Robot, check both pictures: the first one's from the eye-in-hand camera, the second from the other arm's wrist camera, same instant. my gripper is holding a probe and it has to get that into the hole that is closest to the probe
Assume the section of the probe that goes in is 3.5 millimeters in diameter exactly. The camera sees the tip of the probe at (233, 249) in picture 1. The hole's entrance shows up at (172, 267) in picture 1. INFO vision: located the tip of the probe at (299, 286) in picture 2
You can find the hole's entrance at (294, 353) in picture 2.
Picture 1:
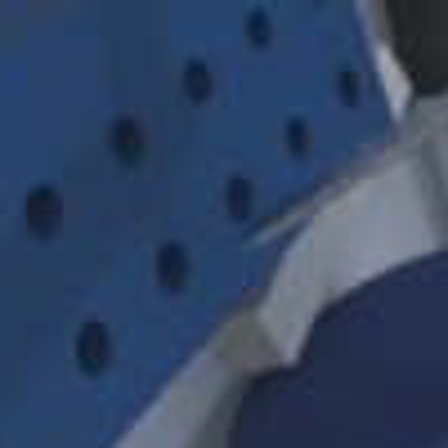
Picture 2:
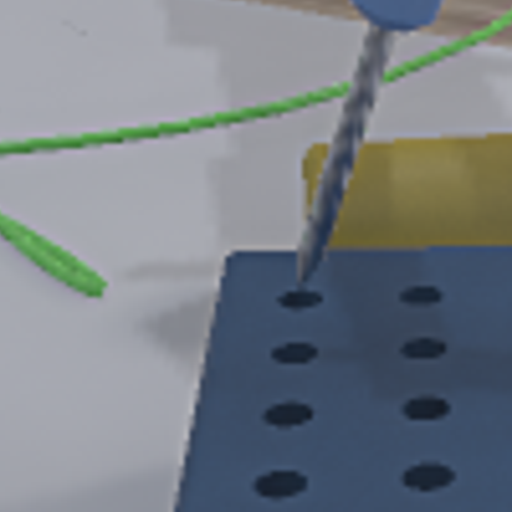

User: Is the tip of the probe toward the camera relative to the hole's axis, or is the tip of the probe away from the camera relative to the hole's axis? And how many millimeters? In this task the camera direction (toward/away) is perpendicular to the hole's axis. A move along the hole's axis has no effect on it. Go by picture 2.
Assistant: Away, 0.5 mm
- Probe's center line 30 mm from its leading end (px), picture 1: (425, 123)
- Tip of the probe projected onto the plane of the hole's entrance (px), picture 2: (303, 351)

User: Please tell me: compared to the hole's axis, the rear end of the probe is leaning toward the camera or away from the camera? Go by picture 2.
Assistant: Toward
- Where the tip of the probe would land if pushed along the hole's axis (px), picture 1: (167, 261)
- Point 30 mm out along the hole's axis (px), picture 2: (282, 140)
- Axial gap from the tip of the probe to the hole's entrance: 9.5 mm

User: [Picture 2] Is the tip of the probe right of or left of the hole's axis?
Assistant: Right

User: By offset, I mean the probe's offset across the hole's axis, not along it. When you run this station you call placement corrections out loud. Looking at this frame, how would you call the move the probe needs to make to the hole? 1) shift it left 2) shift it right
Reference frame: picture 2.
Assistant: 1
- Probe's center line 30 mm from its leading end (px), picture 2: (365, 85)

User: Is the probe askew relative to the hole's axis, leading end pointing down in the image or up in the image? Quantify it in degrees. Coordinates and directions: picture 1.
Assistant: Down, 19 deg
